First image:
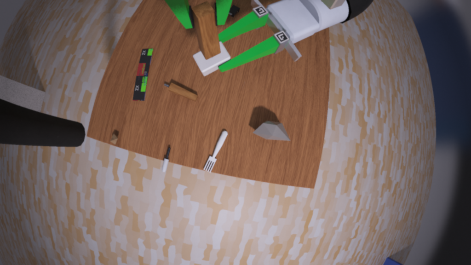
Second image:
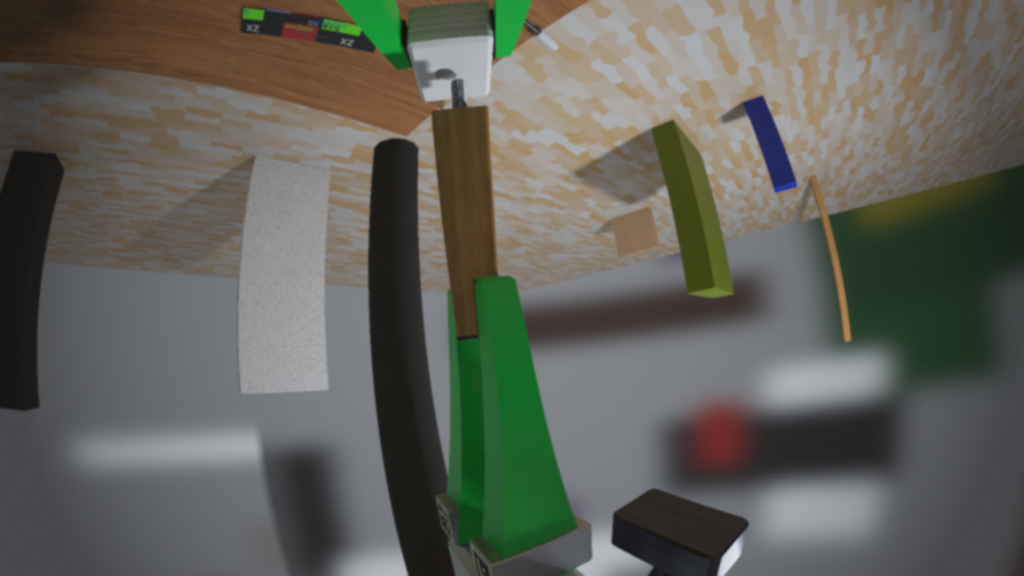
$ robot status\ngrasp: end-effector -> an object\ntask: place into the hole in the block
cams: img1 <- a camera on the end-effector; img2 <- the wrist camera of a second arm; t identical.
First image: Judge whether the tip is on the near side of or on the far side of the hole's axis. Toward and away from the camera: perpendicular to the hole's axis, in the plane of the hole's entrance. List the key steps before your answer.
The first image: tip at [210, 56], hole at [210, 53]
The second image: tip at [458, 82], hole at [443, 74]
Let g be the gap along the axis, d the offset away from the first image's camera, and s the offset to the right in the first image
s ≈ -0.5 mm
In the first image it looks -3.8 mm out along the axis: 0.42 g + 0.91 d = -3.8
In the second image it looks 3.6 mm out along the axis: 0.83 g - 0.09 d - 0.55 s = 3.6
Solving: g = 3.4 mm, d = -5.7 mm
So: near side
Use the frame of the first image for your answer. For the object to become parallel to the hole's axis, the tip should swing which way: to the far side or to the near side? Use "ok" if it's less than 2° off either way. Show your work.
Tip at [210, 56]
50 mm back along its center line: [207, 36]
If it were straight, that would be at [205, 37]
The difference has a component of 0.5 px to the far side
At about 0.81 px/mm, that's 0.5 / 0.81 = 0.6 mm
Its back end leans asin(0.6 / 50) = 1° that way, so its tip points to the near side
So: ok
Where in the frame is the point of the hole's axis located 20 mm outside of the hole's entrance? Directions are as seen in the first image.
[208, 46]
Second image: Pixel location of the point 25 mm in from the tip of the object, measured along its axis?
[461, 137]
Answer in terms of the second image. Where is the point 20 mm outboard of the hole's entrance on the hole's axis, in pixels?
[445, 118]
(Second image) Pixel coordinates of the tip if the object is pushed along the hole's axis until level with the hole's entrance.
[457, 75]
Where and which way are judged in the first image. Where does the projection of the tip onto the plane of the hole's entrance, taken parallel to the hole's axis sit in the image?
[211, 57]
